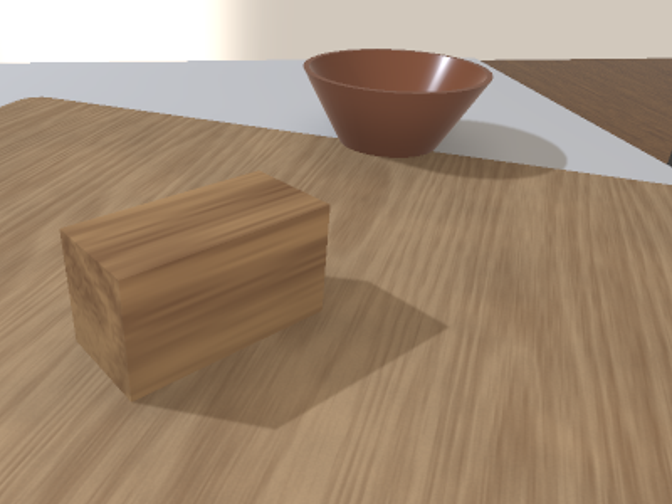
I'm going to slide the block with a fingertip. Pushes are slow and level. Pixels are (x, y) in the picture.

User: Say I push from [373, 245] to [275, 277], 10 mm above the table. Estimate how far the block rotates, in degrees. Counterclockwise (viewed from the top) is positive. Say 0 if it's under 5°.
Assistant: 0

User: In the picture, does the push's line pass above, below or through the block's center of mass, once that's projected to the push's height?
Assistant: Through it
